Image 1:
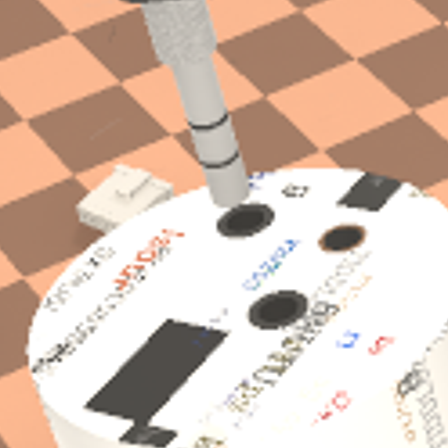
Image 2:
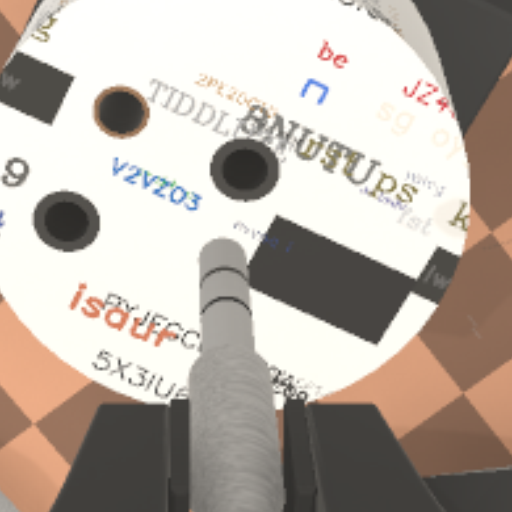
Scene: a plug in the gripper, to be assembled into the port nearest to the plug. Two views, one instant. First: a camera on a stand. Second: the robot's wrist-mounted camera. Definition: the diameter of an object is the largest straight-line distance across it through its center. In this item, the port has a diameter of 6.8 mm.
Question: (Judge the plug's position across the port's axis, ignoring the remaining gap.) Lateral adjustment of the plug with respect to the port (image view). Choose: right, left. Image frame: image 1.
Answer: Right
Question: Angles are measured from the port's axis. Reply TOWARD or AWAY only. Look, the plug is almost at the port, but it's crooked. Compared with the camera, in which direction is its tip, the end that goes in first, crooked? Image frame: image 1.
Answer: AWAY
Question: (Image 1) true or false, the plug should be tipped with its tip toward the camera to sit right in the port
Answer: true
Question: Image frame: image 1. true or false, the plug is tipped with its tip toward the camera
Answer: false
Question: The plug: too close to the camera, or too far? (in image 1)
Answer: Too far
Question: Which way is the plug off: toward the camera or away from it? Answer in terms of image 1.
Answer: Away from the camera, 3.0 mm.
